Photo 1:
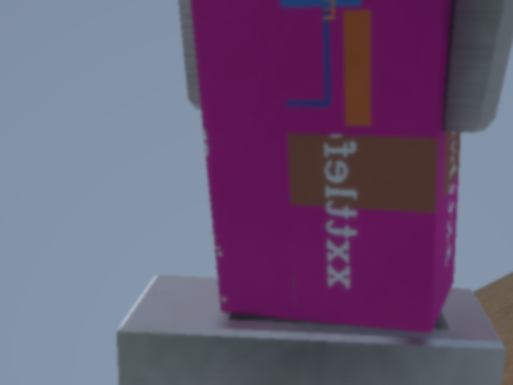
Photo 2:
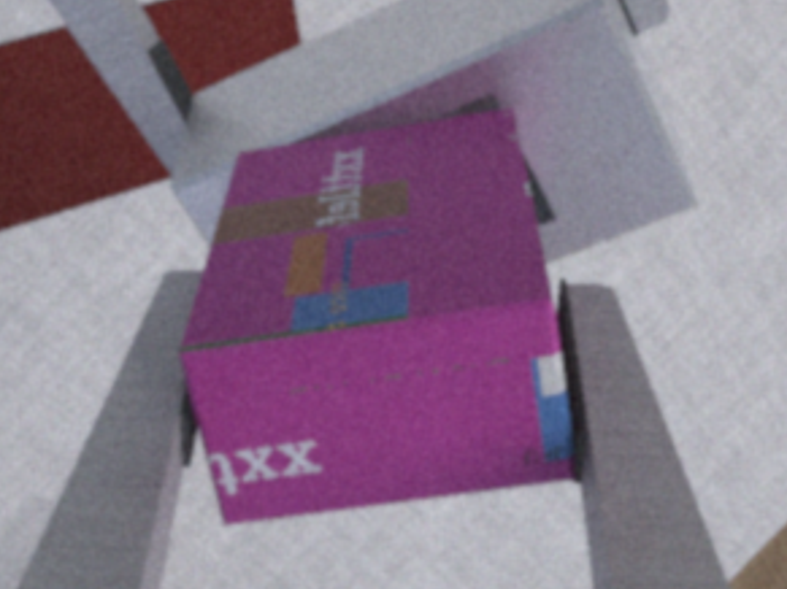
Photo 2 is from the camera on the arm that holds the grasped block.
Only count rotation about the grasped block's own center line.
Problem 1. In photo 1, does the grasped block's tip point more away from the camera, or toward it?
Away

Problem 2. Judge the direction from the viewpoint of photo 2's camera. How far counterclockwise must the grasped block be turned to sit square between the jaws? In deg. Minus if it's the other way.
-12
